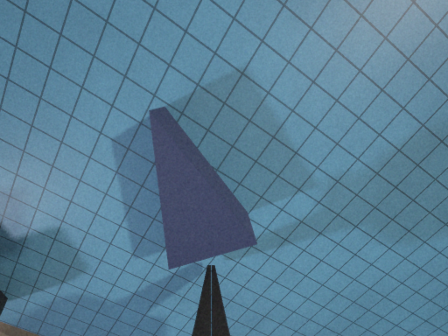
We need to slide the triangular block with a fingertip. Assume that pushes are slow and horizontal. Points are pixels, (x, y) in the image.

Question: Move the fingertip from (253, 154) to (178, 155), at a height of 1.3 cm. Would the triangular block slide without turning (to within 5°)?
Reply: No
